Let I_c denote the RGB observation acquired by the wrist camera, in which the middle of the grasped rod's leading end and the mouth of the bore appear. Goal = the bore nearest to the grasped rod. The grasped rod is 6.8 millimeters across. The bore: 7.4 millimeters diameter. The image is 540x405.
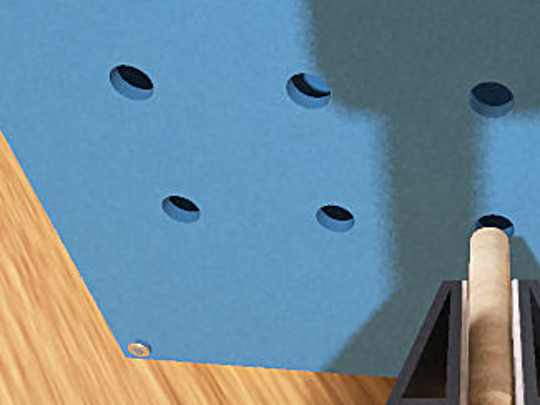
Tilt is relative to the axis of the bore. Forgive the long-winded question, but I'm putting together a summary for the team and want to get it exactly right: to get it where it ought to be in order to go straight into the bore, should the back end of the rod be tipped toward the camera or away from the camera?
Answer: Away
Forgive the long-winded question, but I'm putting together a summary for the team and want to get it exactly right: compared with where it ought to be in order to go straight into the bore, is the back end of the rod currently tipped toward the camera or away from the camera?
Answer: Toward
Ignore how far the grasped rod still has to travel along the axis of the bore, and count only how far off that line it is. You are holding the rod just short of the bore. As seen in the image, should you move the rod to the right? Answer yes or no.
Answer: Yes
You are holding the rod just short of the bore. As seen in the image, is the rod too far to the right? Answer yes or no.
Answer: No
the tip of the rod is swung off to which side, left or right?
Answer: left
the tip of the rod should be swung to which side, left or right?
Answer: right
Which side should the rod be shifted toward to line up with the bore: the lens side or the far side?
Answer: the far side
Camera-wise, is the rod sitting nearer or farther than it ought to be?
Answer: nearer
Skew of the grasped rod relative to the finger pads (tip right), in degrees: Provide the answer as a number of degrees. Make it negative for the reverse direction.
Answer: 0
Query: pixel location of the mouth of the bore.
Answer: [494, 228]
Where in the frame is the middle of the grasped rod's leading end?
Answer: [489, 240]
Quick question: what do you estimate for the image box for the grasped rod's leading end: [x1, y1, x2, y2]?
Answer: [473, 228, 504, 252]
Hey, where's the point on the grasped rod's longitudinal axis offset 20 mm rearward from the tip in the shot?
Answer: [490, 316]
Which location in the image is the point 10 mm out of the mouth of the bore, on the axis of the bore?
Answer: [489, 269]
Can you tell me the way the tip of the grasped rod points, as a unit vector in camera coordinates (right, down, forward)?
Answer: [-0.01, -0.57, 0.82]
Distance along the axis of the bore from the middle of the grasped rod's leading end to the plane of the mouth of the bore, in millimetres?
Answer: 7 mm
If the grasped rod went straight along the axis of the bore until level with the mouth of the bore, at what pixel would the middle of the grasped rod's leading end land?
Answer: [493, 213]
